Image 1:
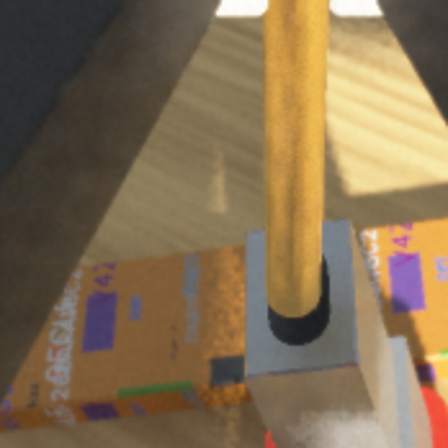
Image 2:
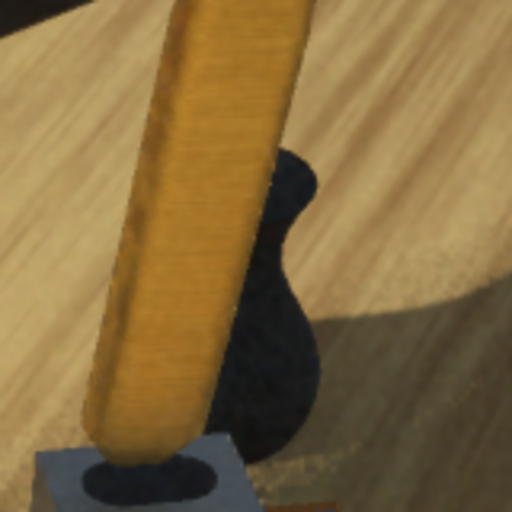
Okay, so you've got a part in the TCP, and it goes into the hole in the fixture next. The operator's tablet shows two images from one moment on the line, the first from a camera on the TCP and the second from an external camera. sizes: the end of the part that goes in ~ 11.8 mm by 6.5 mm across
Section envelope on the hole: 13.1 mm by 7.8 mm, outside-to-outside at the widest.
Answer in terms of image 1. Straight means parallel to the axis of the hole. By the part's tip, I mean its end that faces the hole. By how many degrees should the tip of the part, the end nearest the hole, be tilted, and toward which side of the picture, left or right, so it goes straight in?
12° to the right

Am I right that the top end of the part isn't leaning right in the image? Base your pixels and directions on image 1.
No

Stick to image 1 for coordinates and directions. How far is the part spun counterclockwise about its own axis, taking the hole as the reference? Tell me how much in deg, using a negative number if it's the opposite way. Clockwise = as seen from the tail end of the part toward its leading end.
-1

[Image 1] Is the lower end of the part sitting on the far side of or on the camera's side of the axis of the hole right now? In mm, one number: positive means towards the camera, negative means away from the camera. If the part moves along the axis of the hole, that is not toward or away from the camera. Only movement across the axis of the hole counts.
1.5

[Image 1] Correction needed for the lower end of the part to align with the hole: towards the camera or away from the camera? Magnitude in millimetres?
1.5 mm away

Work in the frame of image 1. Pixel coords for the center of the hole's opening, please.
[298, 293]

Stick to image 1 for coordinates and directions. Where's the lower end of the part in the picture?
[292, 290]

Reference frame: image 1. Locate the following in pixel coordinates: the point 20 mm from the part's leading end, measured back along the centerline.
[293, 189]

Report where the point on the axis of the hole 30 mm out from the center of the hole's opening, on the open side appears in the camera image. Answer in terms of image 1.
[245, 155]

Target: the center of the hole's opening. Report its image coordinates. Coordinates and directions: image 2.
[149, 480]

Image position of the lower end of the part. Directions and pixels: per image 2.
[135, 449]

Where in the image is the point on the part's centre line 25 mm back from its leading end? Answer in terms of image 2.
[182, 257]

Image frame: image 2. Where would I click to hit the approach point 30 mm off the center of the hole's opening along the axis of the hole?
[173, 211]

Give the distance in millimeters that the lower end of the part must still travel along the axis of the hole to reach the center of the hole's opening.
3.8 mm

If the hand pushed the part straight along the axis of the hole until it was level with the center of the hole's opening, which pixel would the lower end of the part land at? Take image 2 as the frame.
[132, 481]

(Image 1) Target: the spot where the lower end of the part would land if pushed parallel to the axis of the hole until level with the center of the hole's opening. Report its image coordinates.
[298, 306]

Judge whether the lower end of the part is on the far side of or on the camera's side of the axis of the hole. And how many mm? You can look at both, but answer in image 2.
0.4 mm to the camera's side

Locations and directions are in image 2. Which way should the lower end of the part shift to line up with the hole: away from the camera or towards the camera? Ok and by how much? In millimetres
0.4 mm away

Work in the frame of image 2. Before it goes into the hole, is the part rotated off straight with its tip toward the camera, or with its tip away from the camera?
It's rotated with its tip away from the camera.
